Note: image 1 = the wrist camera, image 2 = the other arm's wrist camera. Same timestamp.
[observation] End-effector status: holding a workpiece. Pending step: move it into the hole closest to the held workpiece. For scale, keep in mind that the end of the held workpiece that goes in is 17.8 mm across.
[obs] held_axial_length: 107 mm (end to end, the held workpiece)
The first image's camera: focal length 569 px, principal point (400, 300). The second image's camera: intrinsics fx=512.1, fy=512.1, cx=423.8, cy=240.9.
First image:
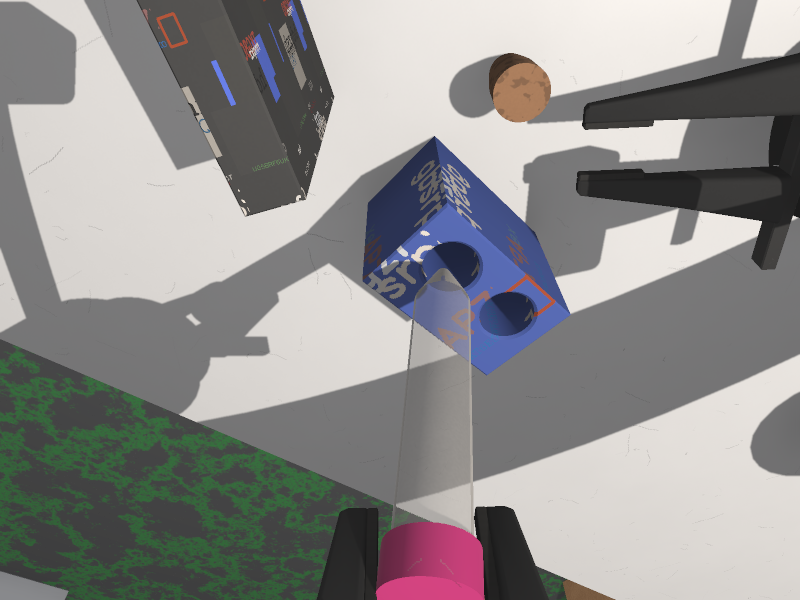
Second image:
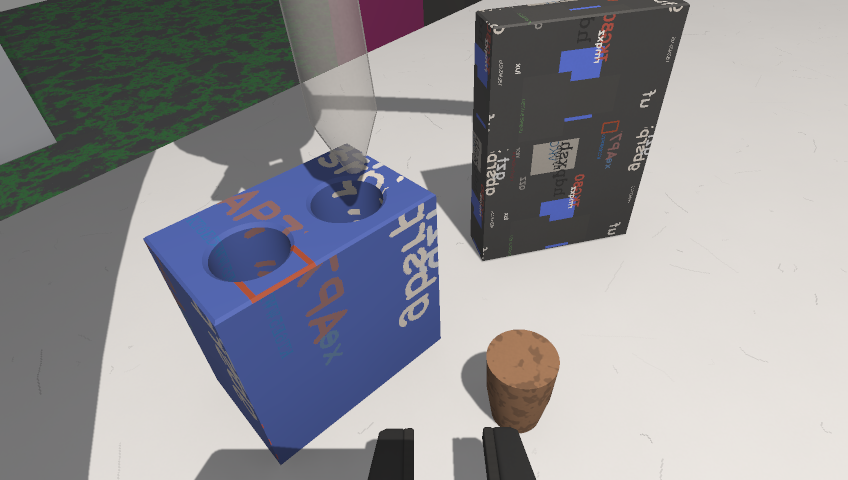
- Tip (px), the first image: (443, 273)
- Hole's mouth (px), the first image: (450, 269)
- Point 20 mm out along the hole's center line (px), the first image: (456, 301)
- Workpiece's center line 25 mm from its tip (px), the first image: (441, 322)
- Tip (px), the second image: (354, 169)
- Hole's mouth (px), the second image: (346, 197)
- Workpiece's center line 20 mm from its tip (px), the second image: (340, 100)
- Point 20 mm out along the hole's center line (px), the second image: (335, 134)
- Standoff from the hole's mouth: 7.2 mm
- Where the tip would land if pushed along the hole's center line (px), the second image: (358, 191)
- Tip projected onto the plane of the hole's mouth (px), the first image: (441, 262)

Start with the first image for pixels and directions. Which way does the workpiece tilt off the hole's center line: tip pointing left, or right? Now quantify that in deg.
6.3° right

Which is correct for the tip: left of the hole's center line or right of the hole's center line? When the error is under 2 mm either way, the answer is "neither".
Left

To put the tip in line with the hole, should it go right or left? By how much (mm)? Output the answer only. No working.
2.8 mm right

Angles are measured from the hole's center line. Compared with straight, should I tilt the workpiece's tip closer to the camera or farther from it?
Farther from the camera.

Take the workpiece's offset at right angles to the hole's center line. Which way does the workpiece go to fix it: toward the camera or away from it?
Away from the camera, 3.4 mm.

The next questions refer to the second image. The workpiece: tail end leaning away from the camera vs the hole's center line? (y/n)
Yes

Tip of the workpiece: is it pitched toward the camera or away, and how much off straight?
Toward, 6.6°
